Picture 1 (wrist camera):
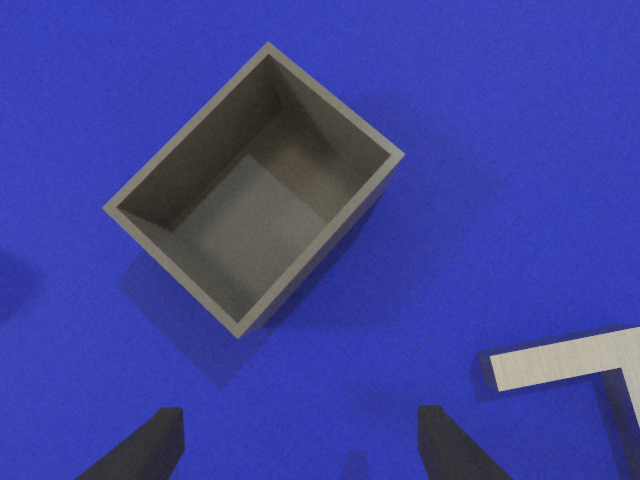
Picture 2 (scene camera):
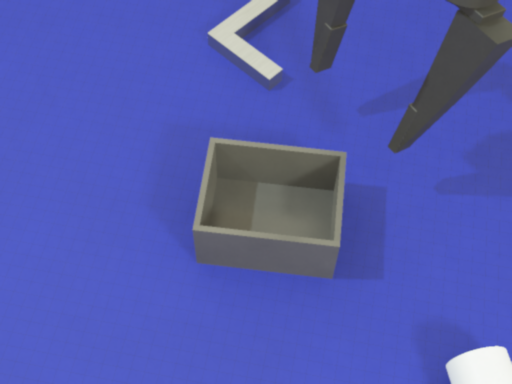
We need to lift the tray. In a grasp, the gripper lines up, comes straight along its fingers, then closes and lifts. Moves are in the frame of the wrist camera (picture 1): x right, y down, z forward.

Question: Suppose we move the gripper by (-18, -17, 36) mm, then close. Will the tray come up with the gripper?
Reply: No

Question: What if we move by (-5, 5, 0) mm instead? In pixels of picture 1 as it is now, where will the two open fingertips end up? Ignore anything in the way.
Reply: (168, 444) and (401, 443)

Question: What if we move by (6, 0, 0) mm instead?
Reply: (202, 428) and (434, 427)

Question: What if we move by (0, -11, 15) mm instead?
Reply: (198, 380) and (406, 379)
